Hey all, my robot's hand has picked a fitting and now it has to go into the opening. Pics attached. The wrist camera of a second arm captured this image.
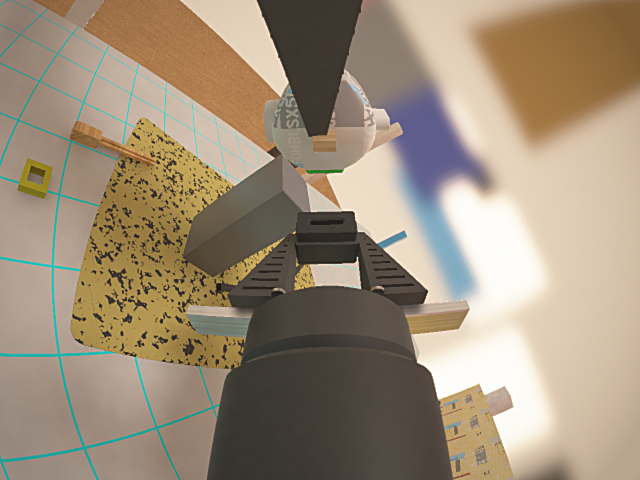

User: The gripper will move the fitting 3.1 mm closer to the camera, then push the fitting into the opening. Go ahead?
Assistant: Yes. It's already straight, so go ahead.
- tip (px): (325, 171)
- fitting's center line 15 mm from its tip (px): (324, 142)
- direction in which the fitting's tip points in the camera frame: [0.03, 0.67, 0.74]
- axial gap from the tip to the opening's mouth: 28.2 mm
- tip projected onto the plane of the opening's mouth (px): (326, 217)
